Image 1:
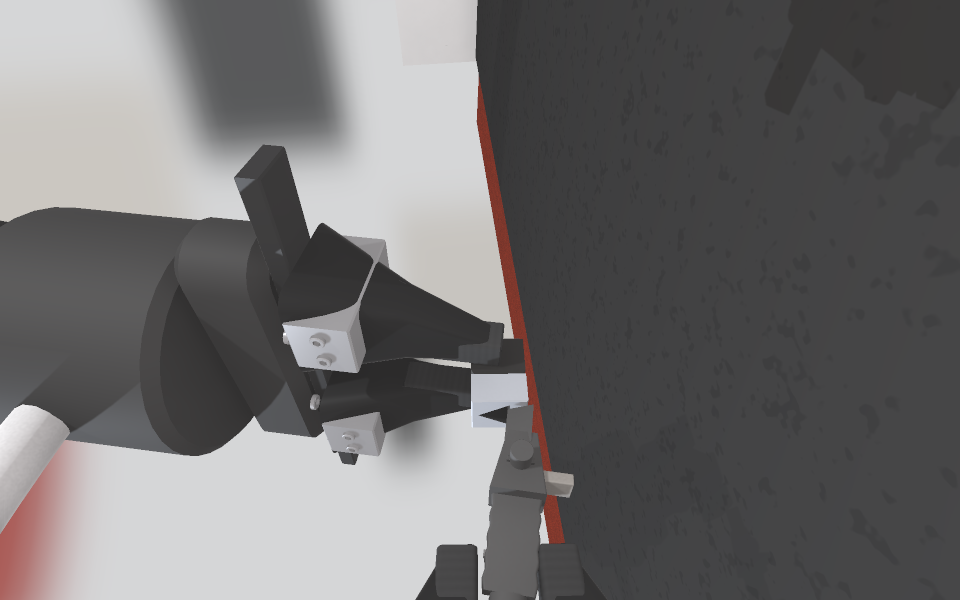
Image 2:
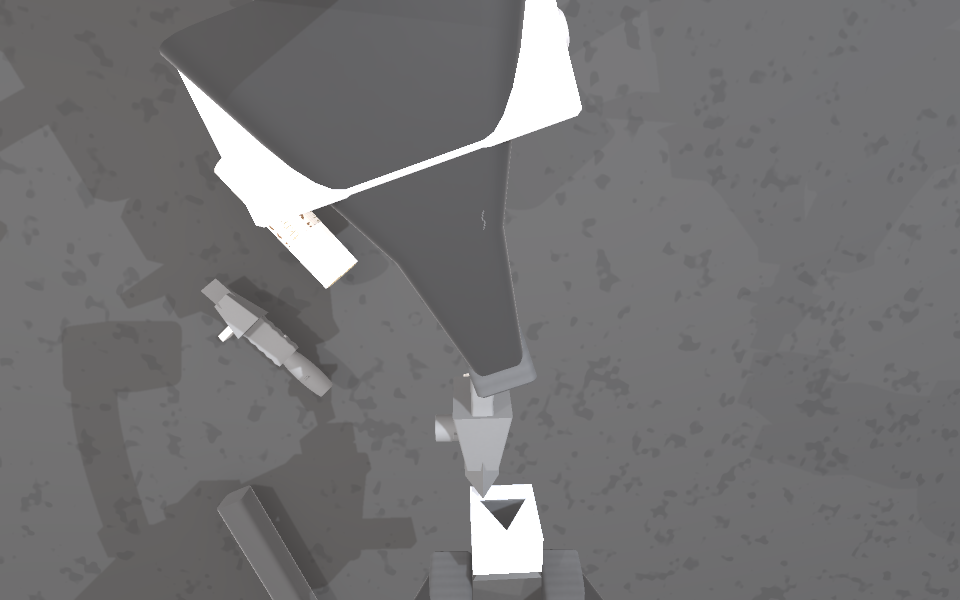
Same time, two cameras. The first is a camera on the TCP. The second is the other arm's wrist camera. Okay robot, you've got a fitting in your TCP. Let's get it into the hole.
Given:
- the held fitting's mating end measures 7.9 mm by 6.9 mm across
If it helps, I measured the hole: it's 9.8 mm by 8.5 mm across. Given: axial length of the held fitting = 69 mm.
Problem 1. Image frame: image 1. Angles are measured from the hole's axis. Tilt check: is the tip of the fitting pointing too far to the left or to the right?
right

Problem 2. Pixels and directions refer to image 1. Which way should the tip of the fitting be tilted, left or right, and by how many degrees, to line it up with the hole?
Left, 8.3 degrees

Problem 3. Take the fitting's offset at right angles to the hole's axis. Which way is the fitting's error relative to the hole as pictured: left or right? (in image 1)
Right

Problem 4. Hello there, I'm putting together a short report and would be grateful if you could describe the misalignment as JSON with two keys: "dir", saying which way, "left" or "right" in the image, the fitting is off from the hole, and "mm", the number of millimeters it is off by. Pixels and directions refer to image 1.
{"dir": "right", "mm": 7.2}

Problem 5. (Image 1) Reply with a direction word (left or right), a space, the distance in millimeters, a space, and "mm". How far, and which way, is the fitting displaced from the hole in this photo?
right 7.2 mm

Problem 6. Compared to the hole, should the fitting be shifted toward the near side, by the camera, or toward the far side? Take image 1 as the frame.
Toward the far side, 3.8 mm.

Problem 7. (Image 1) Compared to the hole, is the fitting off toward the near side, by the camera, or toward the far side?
Toward the near side, 3.8 mm.
